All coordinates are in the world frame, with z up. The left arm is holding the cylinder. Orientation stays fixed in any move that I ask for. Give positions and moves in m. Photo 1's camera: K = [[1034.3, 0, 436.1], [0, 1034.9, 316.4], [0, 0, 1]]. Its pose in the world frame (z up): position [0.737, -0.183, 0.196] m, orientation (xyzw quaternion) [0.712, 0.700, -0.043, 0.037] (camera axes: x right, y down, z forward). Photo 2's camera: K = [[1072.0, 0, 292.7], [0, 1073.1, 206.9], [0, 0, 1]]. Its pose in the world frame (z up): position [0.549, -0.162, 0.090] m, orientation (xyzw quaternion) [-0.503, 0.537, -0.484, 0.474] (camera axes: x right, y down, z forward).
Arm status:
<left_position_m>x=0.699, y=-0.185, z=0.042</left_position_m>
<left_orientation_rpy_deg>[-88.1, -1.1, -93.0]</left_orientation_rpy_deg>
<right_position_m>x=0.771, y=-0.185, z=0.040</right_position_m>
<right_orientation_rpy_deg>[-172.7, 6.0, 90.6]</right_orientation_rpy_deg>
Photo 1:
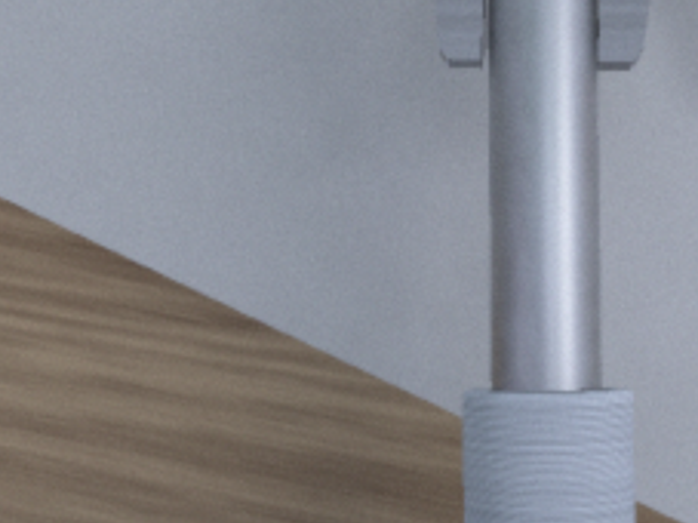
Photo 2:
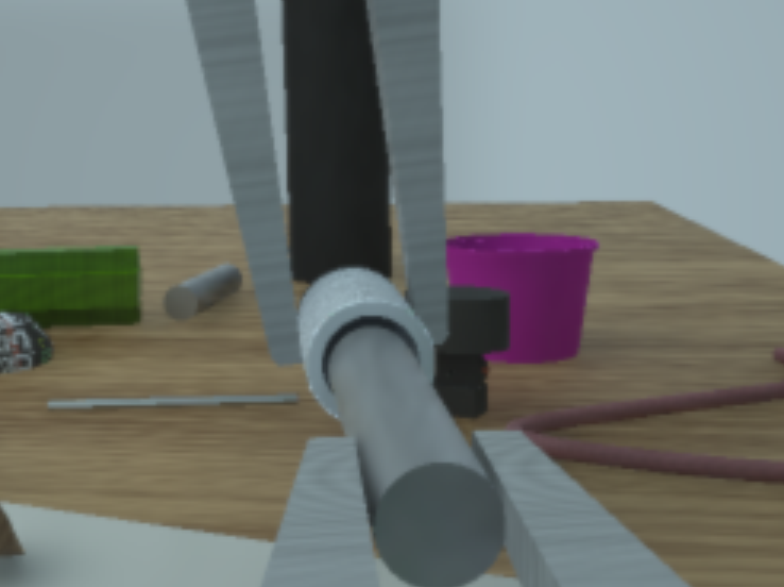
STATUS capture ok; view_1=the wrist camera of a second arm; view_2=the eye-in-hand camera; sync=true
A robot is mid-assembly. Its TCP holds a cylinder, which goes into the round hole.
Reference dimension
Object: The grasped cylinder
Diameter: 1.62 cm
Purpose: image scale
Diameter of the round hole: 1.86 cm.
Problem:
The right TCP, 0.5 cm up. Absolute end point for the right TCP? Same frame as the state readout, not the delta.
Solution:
x=0.771, y=-0.185, z=0.045
